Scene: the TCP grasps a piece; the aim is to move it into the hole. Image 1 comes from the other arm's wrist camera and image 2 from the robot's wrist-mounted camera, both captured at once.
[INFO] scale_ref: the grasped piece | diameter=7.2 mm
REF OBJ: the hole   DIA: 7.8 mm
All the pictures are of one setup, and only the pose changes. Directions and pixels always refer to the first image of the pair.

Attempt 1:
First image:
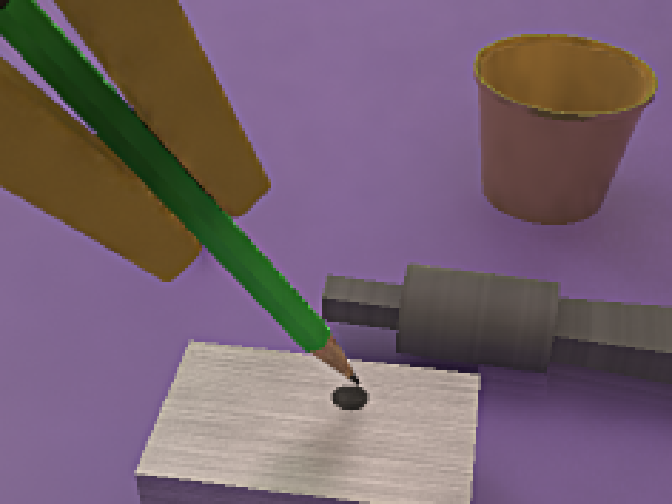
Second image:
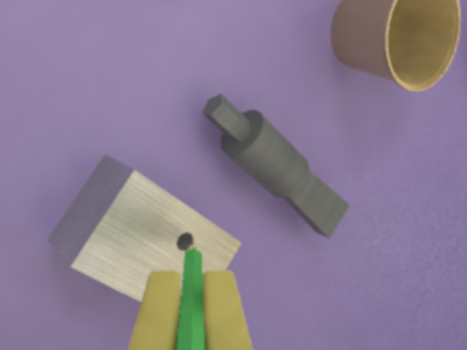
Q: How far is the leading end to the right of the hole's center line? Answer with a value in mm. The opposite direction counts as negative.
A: 1.6

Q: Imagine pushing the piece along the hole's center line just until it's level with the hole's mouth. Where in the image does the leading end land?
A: (358, 395)

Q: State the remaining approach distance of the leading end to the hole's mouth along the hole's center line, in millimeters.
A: 3.2 mm

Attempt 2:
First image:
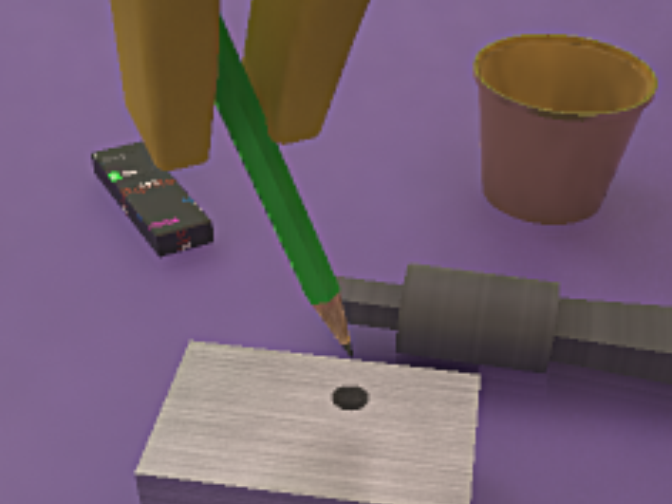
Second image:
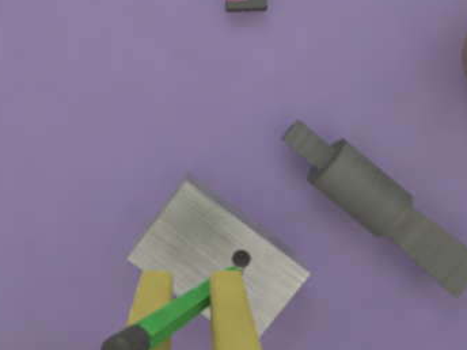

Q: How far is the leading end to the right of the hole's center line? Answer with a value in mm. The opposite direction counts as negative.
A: 0.0

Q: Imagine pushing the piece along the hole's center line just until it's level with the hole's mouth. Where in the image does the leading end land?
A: (350, 397)

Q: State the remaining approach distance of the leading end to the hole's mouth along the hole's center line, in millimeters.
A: 11.2 mm

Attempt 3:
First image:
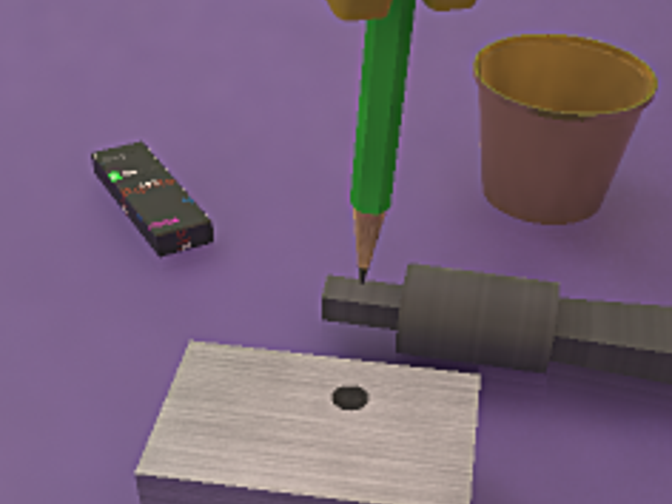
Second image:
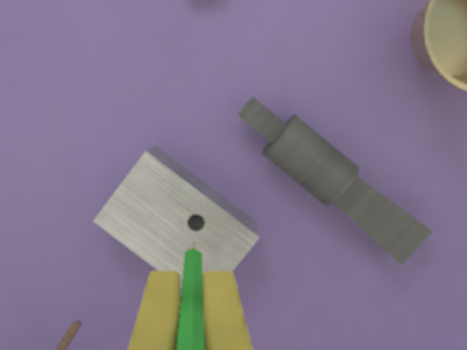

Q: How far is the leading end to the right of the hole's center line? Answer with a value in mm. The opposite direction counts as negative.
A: 1.3

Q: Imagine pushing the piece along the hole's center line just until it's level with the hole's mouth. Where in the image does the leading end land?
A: (356, 399)

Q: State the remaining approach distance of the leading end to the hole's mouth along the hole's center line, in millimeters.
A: 28.8 mm
